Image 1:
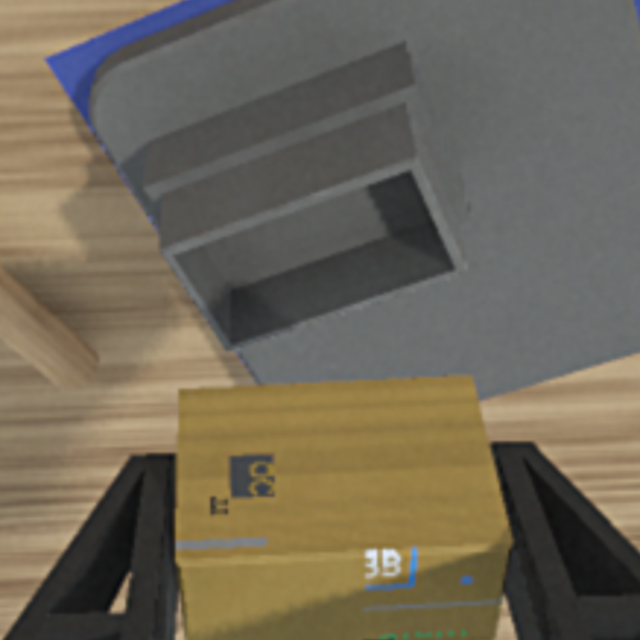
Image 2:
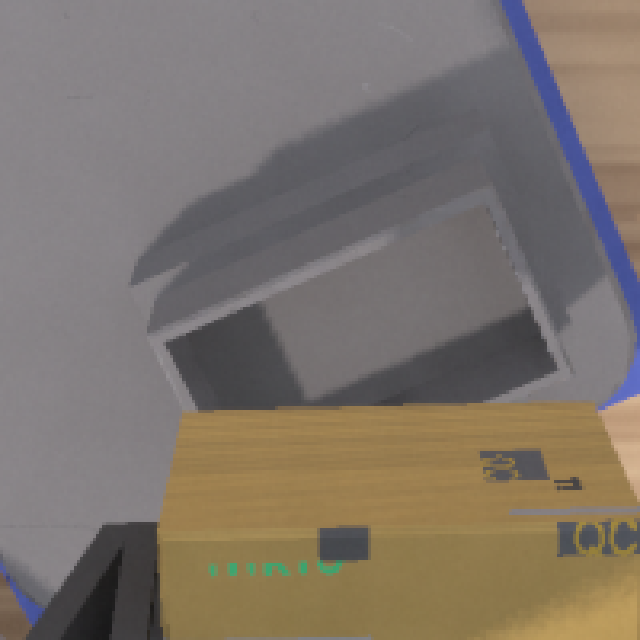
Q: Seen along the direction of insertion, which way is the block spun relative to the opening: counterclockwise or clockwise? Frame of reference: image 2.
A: It's spun clockwise.
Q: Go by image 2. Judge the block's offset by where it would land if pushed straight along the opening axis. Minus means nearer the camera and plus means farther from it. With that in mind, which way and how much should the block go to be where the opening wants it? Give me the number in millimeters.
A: -1.6 mm
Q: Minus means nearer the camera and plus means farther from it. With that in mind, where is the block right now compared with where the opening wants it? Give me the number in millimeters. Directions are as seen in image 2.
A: +1.6 mm
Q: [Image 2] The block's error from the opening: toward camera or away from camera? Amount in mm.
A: Away from camera, 1.6 mm.
